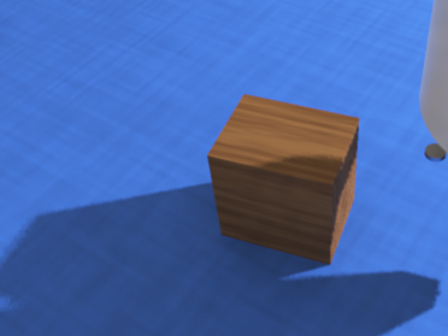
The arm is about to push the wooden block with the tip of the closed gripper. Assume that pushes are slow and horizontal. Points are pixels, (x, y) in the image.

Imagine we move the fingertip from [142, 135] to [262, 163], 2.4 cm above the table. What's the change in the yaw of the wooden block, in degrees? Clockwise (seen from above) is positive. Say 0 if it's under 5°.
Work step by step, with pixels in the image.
In the image, it goes mostly right.
The center of mass is at [287, 179]. Projected to the push's height, it's at [286, 169].
The push's line passes through the center of mass.
Pushing right, through the center of mass, slides it with almost no turn.
Answer: 0
